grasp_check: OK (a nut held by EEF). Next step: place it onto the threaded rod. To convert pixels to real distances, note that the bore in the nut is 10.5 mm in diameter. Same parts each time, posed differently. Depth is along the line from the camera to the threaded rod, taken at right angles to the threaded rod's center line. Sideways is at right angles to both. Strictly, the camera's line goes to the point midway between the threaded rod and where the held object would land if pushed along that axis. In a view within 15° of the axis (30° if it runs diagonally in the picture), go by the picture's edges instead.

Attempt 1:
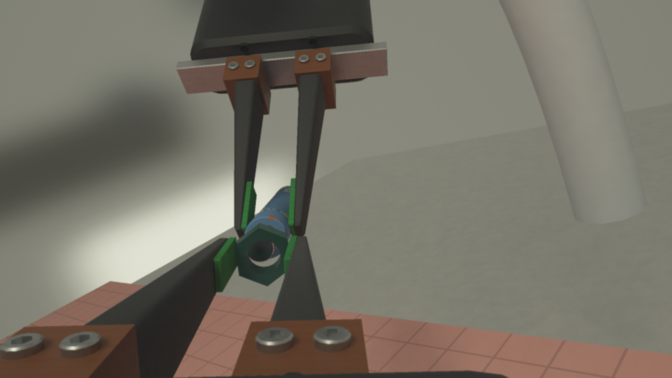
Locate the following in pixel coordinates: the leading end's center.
(264, 250)
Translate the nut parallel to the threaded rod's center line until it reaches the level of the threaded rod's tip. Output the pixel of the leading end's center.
(266, 247)

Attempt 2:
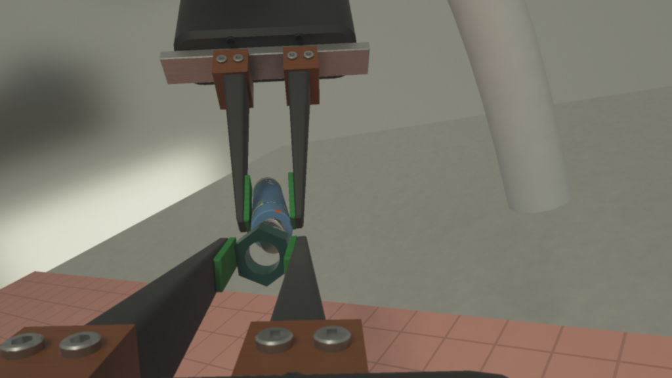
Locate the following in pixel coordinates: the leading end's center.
(265, 250)
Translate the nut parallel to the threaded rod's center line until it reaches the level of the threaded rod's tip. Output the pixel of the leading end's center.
(265, 239)

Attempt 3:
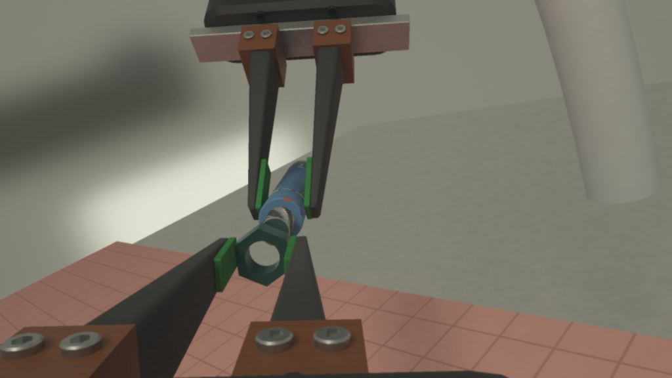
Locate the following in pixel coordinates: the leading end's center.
(265, 250)
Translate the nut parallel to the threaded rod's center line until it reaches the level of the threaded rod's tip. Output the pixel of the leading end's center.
(266, 249)

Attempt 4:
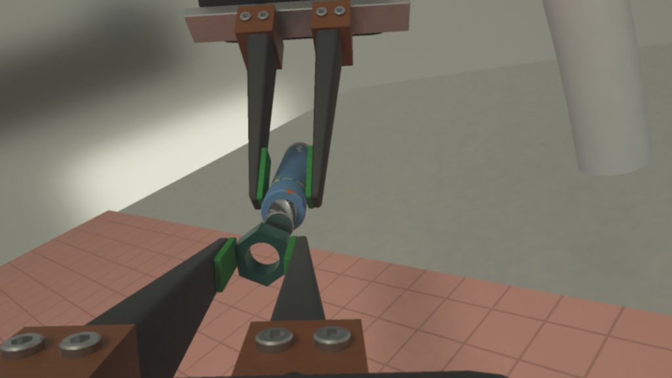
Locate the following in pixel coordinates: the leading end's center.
(266, 248)
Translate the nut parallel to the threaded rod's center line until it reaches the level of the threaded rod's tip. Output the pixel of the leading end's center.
(267, 246)

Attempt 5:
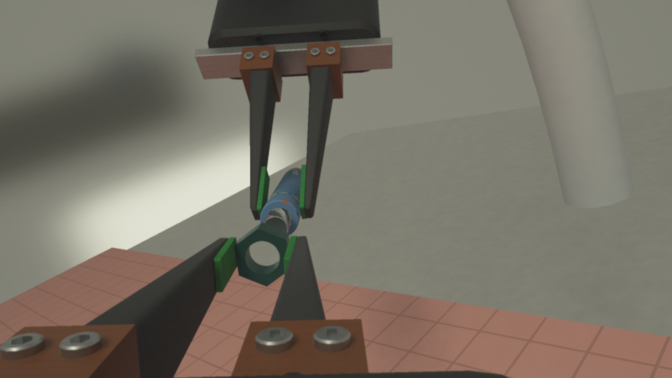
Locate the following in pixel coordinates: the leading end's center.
(265, 250)
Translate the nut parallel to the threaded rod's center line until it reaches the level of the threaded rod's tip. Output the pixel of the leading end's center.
(275, 229)

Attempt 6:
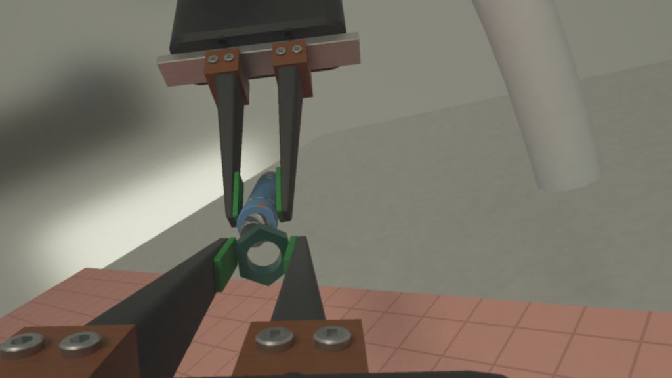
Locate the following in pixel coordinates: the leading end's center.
(263, 250)
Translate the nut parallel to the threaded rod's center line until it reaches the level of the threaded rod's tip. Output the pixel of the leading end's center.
(267, 233)

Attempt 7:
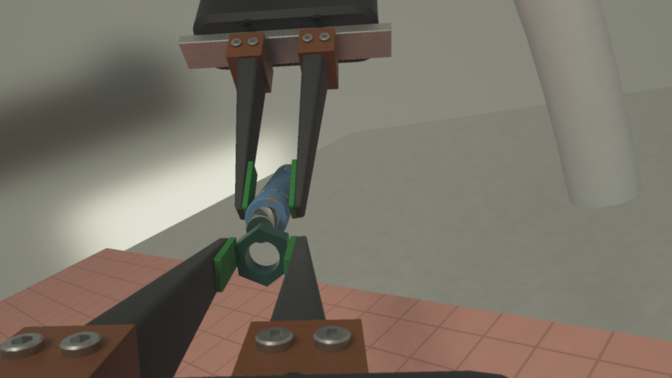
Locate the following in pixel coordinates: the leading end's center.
(265, 250)
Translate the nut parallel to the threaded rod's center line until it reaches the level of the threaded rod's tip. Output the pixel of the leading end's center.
(269, 242)

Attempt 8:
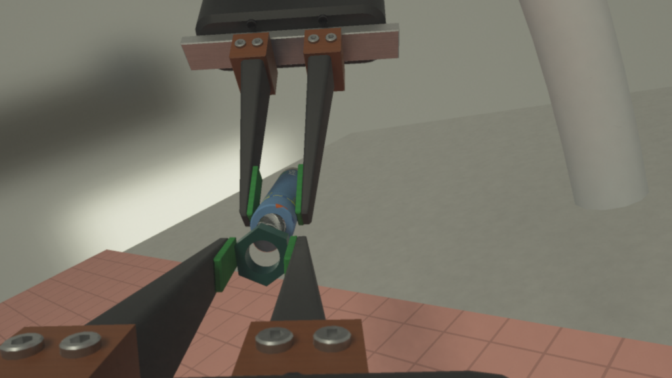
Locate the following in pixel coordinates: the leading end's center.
(265, 250)
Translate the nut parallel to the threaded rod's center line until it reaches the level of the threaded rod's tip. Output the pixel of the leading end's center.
(266, 249)
